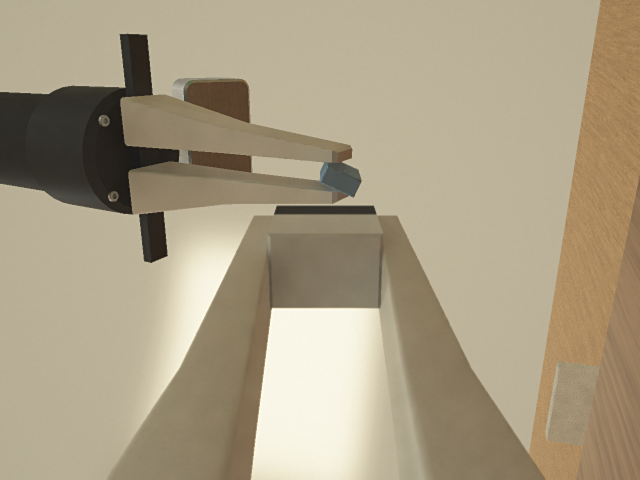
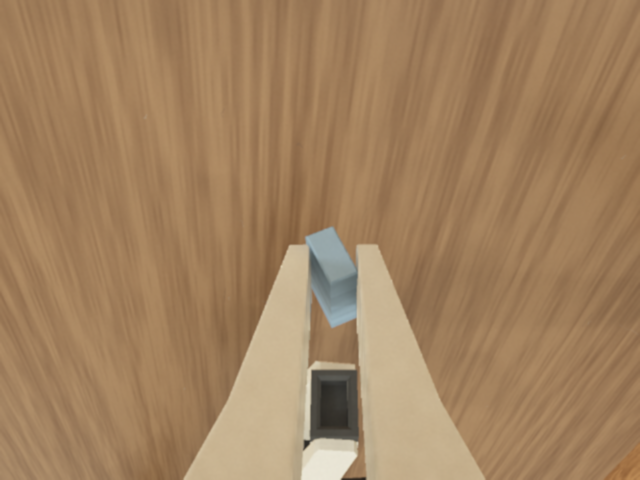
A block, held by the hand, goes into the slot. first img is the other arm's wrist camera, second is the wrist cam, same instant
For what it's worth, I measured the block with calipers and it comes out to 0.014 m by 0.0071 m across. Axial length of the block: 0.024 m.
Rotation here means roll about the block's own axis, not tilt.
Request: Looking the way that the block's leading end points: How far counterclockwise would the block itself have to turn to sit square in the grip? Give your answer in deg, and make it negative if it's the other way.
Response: -25
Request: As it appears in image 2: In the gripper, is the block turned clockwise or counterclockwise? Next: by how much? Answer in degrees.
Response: 25° counterclockwise
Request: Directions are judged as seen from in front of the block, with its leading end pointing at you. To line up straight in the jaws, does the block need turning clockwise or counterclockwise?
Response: Counterclockwise
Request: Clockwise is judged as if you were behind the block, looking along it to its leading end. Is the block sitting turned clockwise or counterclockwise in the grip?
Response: Counterclockwise
